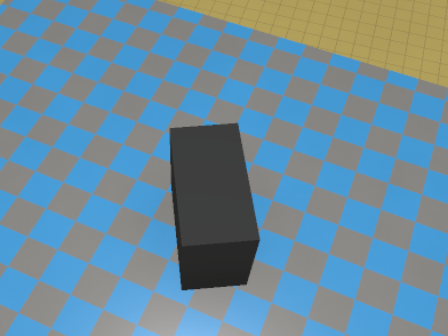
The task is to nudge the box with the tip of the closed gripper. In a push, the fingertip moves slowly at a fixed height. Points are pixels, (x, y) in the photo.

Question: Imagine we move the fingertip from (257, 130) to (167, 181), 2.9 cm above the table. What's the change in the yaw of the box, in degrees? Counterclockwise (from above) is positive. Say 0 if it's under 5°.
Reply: 56
